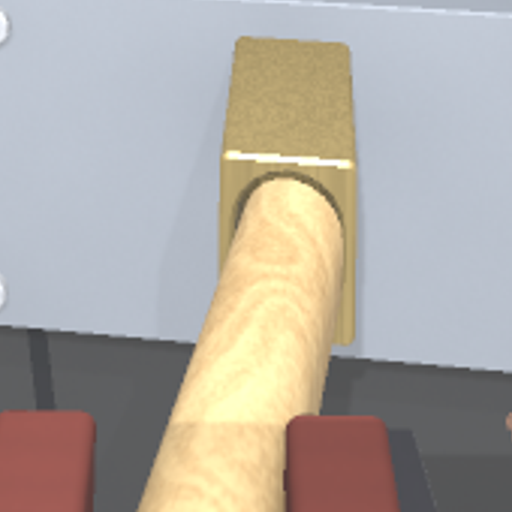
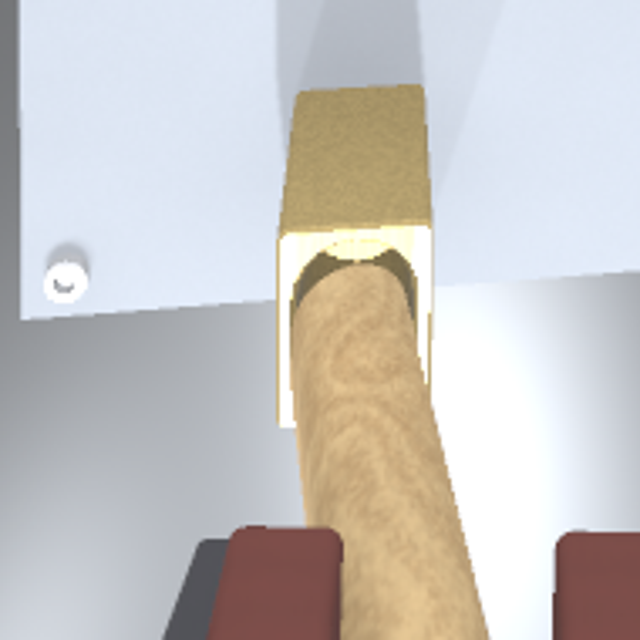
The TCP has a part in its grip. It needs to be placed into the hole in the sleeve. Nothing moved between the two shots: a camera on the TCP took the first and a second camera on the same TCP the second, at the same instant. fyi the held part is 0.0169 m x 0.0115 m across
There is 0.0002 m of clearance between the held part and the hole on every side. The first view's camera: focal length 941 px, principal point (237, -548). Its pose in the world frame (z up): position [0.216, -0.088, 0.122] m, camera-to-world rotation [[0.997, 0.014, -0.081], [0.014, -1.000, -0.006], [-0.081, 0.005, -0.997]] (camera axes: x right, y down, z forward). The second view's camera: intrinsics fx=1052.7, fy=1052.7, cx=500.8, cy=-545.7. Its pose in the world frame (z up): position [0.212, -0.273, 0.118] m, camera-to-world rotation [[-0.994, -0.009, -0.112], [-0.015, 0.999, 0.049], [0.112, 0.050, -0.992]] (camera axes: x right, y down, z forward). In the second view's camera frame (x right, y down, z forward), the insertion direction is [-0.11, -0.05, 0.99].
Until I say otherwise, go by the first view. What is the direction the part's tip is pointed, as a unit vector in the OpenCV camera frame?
[0.27, 0.04, 0.96]
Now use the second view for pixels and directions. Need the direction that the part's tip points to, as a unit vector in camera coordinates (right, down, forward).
[-0.30, -0.09, 0.95]
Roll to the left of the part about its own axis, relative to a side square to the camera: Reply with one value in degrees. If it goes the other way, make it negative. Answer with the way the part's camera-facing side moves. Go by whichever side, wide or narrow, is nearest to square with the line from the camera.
-11
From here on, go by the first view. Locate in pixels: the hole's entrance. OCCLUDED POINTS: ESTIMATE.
(286, 251)
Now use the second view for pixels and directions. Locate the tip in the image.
(348, 344)
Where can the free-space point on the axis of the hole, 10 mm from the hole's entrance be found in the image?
(352, 421)
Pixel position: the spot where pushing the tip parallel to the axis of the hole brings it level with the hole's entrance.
(349, 332)
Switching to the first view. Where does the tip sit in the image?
(291, 257)
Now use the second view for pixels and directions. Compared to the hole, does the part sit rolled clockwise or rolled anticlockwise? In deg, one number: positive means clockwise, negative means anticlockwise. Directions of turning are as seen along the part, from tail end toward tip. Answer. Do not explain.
1
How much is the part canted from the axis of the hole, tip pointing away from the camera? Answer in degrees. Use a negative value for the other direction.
-2
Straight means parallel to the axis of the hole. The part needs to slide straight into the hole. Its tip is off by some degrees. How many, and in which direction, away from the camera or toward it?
2 degrees, toward the camera.
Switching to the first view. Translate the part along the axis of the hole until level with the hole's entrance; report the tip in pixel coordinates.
(291, 246)
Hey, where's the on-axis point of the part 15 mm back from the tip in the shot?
(258, 378)
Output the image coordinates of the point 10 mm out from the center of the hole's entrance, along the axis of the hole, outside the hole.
(284, 334)
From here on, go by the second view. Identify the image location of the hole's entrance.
(354, 326)
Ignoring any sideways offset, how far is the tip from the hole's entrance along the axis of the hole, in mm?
1.4 mm
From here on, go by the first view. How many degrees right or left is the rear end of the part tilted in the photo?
11° left.
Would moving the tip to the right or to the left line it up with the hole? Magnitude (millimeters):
0.5 mm left
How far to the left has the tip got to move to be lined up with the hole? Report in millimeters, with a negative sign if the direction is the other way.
0.5
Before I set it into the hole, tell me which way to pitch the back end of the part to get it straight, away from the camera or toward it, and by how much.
Away from the camera by 2°
